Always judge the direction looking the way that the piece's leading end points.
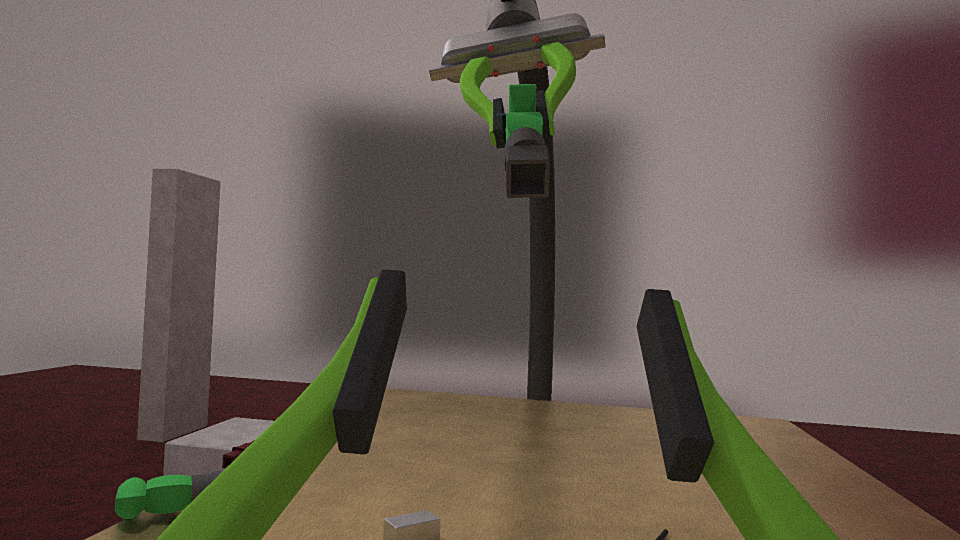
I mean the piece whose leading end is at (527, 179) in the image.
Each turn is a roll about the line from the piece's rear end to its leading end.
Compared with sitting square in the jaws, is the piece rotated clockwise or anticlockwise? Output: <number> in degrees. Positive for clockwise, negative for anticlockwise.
-10
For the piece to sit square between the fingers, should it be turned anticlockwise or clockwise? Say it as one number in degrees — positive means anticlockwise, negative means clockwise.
-10
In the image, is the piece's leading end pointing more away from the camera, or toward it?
toward
